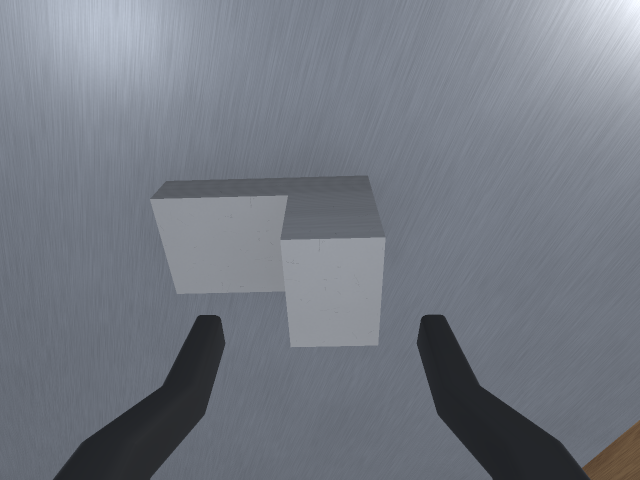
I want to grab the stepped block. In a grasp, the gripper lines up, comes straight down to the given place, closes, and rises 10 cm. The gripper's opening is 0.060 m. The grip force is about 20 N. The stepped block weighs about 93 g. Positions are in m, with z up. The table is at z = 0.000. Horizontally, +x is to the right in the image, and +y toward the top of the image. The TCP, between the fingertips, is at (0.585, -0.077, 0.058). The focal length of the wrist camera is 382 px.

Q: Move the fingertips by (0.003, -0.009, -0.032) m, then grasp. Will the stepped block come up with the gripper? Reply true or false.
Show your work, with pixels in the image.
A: Open fingertips: (252, 288) and (405, 288)
Their height above the table: 0.025 m
Way in: clear.
The fingers overlap it by 0.023 m from their tips.
Width at the pads: 0.030 m
Once gripped, the pads press on it head-on.
Weight: about 93 g
Center of mass: (292, 248), 0.021 m horizontally from the middle of where it's gripped
The pads can hold that.
Answer: true

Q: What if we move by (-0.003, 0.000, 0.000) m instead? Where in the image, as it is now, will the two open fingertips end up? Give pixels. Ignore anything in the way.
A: (214, 331) and (409, 331)

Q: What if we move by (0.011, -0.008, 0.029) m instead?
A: (246, 434) and (483, 434)

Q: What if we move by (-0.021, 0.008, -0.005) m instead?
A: (156, 300) and (351, 299)

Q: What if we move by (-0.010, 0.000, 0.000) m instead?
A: (191, 331) and (387, 331)
